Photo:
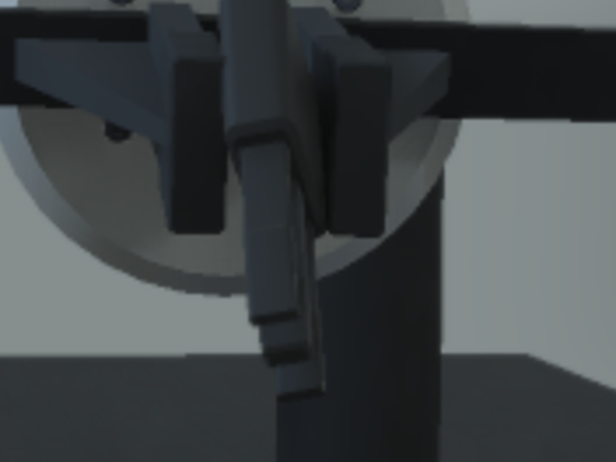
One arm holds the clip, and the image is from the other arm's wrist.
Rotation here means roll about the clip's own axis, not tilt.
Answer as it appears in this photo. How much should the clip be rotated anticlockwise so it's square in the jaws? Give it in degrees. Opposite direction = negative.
-17
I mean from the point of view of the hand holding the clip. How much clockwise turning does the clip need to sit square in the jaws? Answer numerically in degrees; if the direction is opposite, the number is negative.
-17
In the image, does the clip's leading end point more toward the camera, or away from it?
Toward
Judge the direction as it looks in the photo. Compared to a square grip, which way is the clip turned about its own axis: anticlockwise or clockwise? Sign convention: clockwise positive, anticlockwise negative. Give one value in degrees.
-17
